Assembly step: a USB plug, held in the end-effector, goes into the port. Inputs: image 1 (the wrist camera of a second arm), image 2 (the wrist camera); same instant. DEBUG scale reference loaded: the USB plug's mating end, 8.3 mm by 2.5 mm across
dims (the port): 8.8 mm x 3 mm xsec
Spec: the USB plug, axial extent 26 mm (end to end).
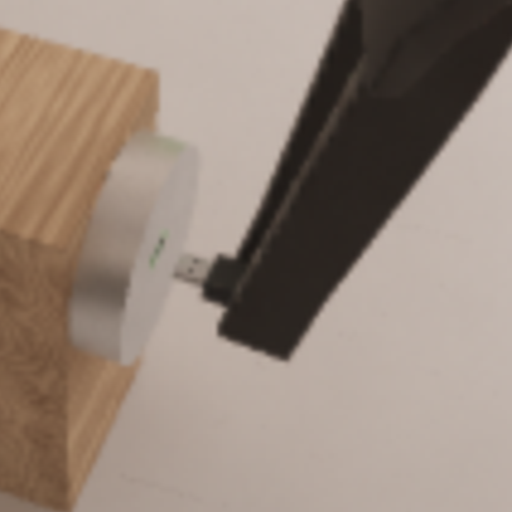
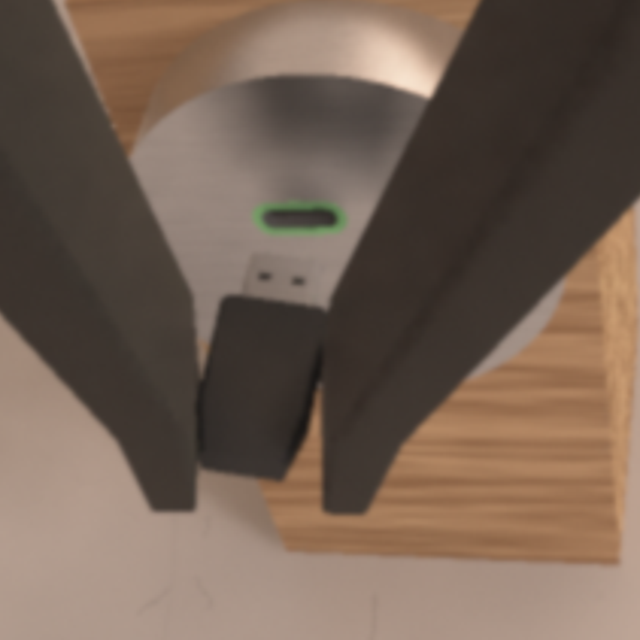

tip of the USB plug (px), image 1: [177, 264]
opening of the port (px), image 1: [157, 250]
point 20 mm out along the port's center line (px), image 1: [247, 277]
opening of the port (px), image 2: [299, 218]
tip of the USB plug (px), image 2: [286, 262]
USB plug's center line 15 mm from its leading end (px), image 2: [262, 374]
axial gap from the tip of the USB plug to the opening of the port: 4.9 mm
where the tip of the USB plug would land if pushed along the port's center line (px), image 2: [295, 229]
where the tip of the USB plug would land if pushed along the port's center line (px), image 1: [155, 257]
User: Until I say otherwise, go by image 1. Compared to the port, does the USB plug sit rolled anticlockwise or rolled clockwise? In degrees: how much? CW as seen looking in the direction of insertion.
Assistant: 14 deg clockwise
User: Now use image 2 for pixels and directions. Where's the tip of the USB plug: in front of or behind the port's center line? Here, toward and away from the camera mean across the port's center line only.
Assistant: behind
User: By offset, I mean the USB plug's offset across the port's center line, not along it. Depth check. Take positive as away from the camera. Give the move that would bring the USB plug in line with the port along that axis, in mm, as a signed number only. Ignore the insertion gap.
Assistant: -1.8
